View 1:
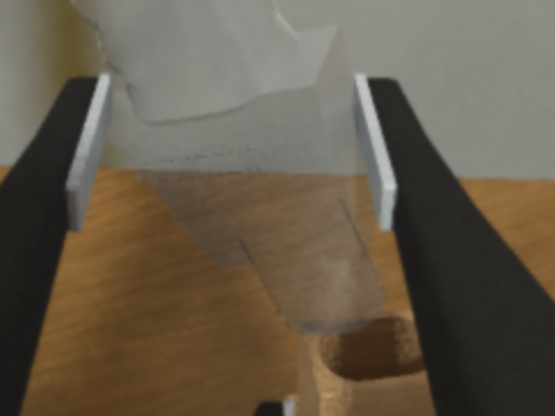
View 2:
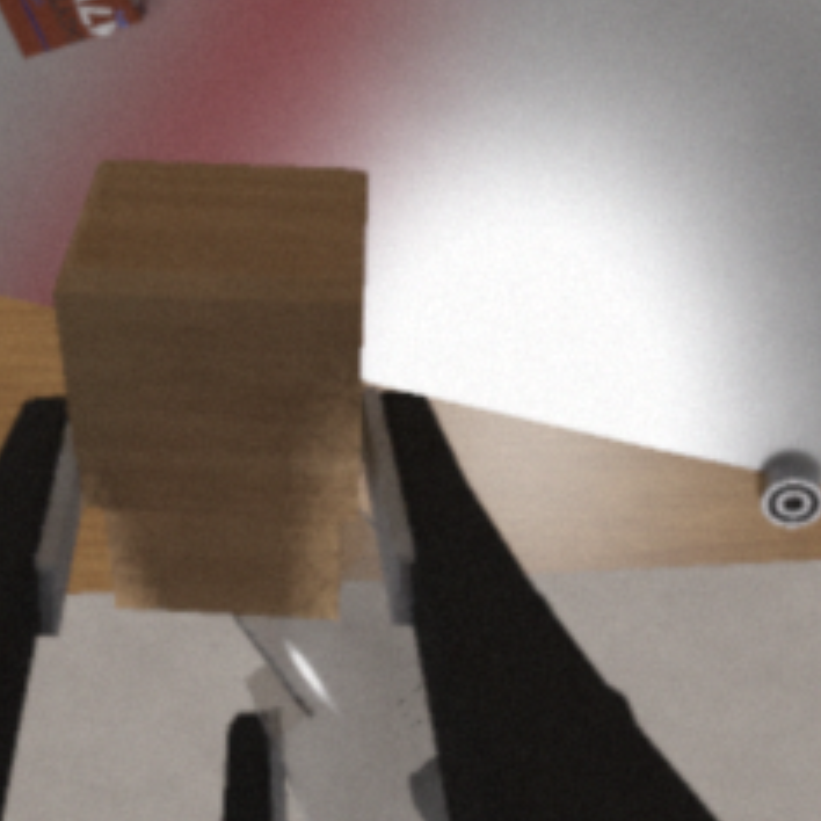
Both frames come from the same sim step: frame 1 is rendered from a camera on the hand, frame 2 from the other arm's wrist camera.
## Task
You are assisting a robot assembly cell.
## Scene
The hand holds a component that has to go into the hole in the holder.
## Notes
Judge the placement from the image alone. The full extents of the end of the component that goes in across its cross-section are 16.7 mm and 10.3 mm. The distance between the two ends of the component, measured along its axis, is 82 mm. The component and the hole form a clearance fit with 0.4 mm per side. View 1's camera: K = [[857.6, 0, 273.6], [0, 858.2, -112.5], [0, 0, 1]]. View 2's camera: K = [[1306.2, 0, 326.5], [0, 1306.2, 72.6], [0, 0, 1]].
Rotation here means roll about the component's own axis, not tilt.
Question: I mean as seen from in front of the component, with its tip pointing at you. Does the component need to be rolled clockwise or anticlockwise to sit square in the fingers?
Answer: clockwise
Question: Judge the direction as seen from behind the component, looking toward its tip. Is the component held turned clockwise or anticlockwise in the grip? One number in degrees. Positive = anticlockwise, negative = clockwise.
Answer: -22
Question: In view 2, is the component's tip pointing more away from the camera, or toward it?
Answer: toward
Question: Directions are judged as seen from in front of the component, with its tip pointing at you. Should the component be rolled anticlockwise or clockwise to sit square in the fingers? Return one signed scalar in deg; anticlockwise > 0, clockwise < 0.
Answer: -22
